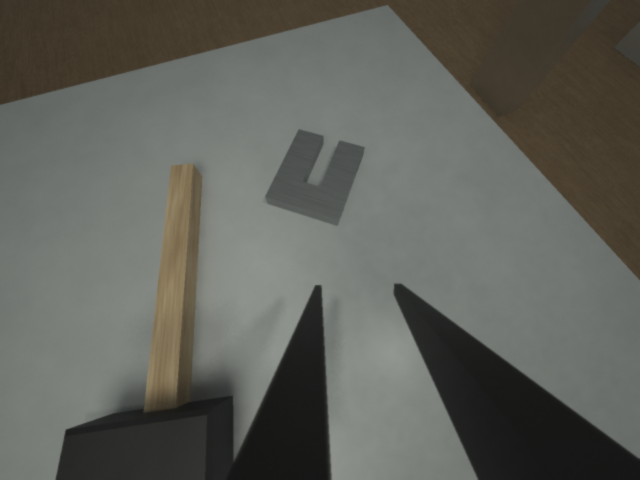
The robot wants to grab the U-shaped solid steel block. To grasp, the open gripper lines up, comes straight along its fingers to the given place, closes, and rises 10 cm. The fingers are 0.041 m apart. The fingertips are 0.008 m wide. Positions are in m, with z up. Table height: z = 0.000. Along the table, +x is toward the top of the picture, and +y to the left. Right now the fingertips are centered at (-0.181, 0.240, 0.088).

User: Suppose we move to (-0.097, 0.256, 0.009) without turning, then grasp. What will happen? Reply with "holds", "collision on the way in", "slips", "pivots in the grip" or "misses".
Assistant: slips

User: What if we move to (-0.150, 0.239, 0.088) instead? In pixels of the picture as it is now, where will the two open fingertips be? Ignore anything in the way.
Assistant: (323, 239) and (389, 238)

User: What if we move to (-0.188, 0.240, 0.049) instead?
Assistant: (321, 311) and (379, 310)

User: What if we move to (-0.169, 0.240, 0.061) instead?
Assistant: (321, 280) and (381, 279)

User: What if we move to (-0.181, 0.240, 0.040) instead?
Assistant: (321, 302) and (376, 301)

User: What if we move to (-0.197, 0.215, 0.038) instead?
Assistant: (354, 325) and (410, 324)

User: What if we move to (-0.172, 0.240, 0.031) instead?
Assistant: (320, 292) and (372, 291)

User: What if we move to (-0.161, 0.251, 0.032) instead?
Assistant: (307, 278) and (358, 277)
